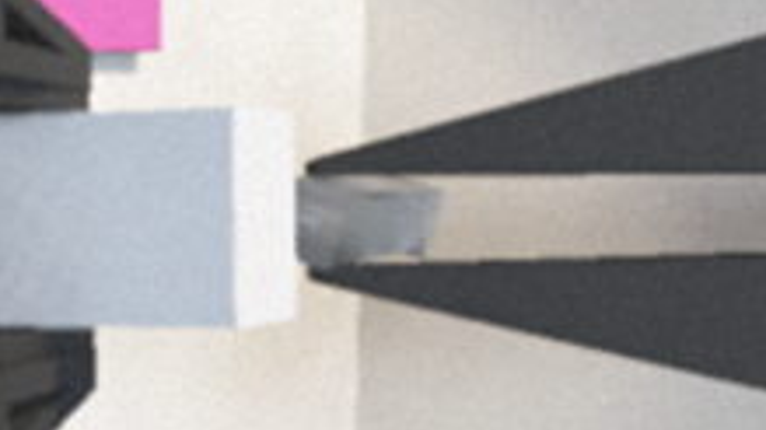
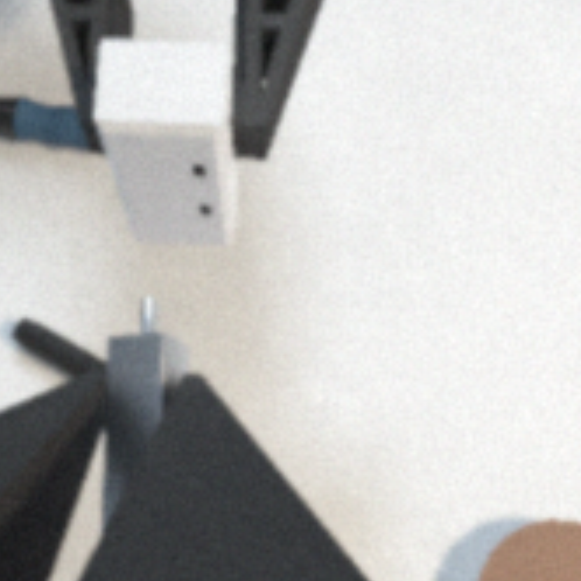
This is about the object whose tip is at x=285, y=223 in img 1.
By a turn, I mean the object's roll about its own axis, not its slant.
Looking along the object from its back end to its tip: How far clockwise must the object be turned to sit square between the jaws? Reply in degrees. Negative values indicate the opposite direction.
18

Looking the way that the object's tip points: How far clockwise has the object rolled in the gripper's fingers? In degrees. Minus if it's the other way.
-18

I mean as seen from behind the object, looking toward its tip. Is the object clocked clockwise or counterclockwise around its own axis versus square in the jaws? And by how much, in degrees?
counterclockwise, 18 degrees

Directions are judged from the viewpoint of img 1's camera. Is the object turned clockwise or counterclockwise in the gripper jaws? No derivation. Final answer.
clockwise
